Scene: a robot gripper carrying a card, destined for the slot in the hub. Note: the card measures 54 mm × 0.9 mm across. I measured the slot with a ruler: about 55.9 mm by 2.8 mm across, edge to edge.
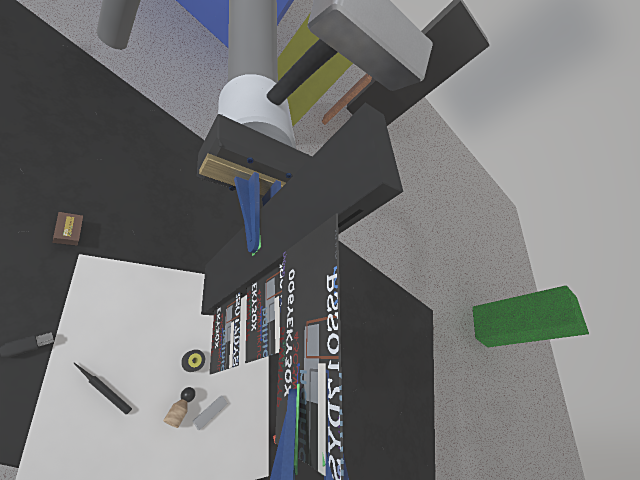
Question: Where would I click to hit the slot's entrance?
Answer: [325, 235]
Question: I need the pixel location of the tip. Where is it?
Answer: [306, 236]
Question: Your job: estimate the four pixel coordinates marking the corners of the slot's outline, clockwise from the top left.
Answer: [294, 254], [359, 209], [363, 210], [298, 255]
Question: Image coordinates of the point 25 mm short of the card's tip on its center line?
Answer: [305, 290]
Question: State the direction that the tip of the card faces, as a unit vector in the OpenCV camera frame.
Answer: [0.00, -0.94, 0.35]
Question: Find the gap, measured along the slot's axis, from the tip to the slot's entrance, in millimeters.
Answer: 11
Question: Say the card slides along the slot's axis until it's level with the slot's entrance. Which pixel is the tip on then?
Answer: [305, 215]
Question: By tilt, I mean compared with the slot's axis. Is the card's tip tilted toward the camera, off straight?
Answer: Yes.
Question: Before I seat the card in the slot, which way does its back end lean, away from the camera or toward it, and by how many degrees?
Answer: Away from the camera, by 7 degrees.
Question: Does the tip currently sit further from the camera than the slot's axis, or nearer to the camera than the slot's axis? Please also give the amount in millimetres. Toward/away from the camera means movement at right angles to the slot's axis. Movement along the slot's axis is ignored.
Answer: 21 mm nearer
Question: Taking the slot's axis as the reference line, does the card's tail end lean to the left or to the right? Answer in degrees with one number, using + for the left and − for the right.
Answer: 5
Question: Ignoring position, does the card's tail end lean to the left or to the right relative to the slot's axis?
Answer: left
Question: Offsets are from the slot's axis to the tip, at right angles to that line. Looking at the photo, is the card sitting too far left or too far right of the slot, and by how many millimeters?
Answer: Too far left, 9 mm
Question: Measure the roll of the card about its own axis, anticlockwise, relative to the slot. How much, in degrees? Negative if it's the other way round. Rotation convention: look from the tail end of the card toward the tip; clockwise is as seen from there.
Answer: 10
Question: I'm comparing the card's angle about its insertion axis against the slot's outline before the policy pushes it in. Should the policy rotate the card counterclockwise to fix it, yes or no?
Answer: No.
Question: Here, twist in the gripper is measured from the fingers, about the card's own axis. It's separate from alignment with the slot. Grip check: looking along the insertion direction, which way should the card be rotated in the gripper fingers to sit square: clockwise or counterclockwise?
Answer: Counterclockwise
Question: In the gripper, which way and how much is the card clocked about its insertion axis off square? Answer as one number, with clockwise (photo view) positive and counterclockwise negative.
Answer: 26°
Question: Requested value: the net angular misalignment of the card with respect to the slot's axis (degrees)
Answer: 8
